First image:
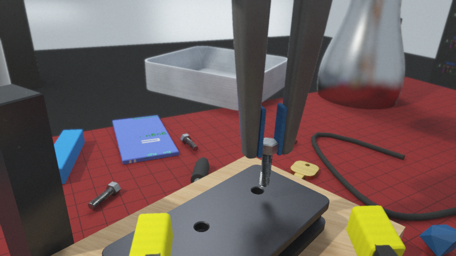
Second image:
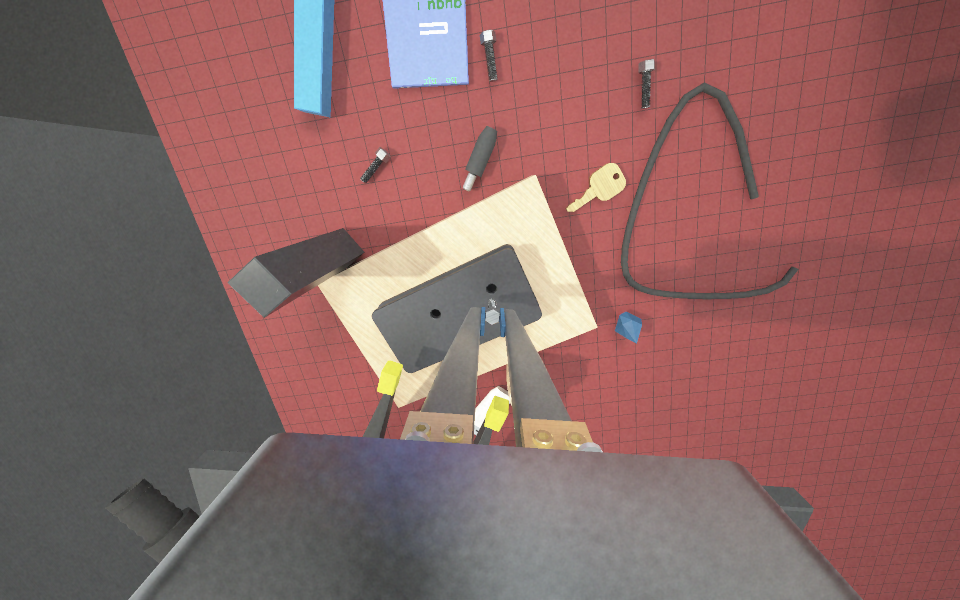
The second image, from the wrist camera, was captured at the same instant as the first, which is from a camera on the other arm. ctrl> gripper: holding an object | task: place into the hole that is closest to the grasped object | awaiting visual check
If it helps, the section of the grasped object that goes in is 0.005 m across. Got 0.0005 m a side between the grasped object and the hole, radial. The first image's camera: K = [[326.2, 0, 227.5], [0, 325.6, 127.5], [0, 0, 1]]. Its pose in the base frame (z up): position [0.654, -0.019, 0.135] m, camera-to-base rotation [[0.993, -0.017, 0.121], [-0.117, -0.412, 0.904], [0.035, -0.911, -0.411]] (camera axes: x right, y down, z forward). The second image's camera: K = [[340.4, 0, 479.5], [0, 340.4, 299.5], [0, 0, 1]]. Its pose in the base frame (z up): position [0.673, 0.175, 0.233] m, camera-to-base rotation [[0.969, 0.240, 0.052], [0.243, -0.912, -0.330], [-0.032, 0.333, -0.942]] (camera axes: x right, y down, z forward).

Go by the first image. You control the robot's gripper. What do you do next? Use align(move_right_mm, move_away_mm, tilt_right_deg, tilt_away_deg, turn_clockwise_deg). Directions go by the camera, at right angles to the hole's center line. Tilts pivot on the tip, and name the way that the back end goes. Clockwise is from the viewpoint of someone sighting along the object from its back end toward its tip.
align(-3.1, 4.9, 0, 0, 0)
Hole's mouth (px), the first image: (257, 190)
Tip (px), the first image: (264, 184)
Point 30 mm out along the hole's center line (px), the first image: (262, 137)
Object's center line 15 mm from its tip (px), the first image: (267, 157)
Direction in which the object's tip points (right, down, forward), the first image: [-0.04, 0.91, 0.41]
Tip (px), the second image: (492, 302)
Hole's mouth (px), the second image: (491, 289)
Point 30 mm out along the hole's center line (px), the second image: (491, 306)
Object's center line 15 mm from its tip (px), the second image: (492, 311)
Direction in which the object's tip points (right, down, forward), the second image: [0.03, -0.33, 0.94]
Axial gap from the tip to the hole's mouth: 7 mm
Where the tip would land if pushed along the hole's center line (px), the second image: (492, 298)
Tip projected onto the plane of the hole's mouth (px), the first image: (263, 196)
